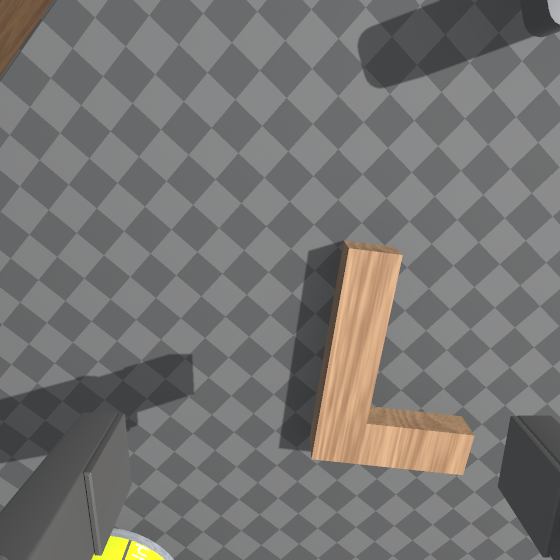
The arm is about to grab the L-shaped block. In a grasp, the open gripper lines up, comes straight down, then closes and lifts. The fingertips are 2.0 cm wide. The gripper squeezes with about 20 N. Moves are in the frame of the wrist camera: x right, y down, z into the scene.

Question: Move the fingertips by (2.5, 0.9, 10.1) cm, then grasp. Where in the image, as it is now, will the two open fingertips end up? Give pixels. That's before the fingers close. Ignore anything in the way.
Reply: (255, 387) and (448, 389)

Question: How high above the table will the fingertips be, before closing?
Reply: 0.7 cm

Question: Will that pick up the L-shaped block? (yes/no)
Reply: yes

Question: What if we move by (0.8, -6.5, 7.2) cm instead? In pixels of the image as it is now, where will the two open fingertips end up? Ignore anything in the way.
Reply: (210, 216) and (434, 218)
